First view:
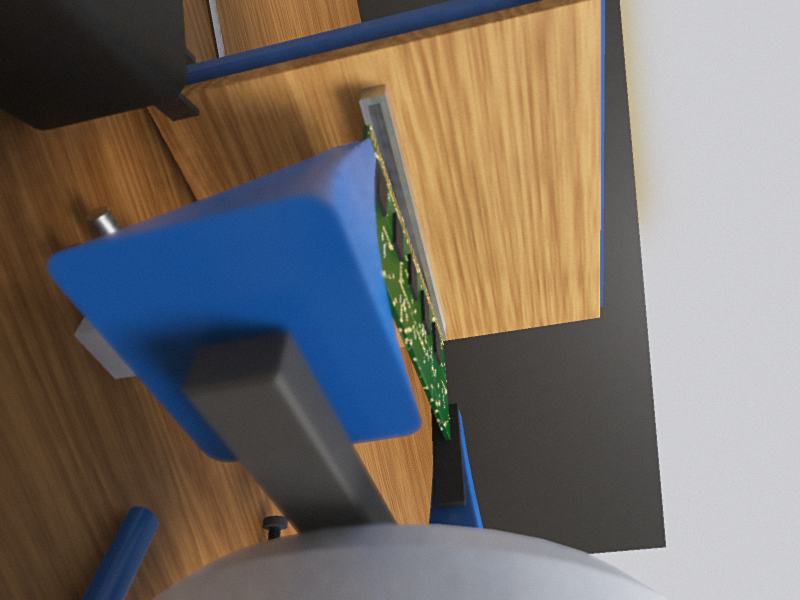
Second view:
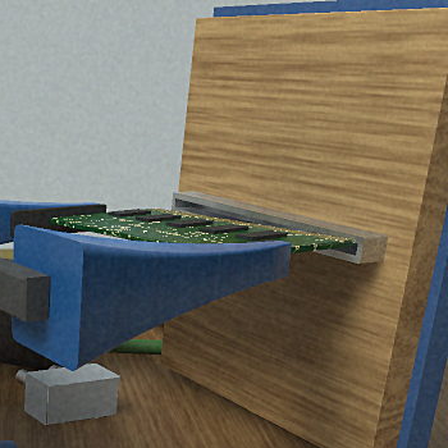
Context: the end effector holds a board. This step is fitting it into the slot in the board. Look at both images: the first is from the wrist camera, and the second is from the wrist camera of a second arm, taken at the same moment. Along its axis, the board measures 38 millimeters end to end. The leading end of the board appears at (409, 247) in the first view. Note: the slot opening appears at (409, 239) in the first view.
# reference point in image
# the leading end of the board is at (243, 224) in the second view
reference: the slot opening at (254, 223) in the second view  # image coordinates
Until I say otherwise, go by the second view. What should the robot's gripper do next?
Swing the board's rear end 5° farther from the camera, pivoting on its leading end. Twist it 2° clockwise, as seen from its rear end. Then guide it straight in.
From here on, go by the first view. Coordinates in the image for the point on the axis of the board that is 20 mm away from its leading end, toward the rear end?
(411, 300)
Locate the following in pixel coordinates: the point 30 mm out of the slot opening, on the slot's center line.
(409, 310)
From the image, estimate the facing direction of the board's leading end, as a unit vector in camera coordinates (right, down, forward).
[-0.01, -0.72, 0.69]
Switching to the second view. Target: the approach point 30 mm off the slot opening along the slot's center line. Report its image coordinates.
(160, 231)
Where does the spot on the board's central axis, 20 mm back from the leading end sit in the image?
(184, 230)
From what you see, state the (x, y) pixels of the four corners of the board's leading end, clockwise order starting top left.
(159, 208), (350, 238), (349, 245), (158, 213)
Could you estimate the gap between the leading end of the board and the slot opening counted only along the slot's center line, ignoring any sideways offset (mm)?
3.8
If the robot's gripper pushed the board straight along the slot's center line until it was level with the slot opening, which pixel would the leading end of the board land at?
(254, 223)
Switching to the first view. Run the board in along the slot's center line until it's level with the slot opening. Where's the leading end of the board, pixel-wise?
(409, 239)
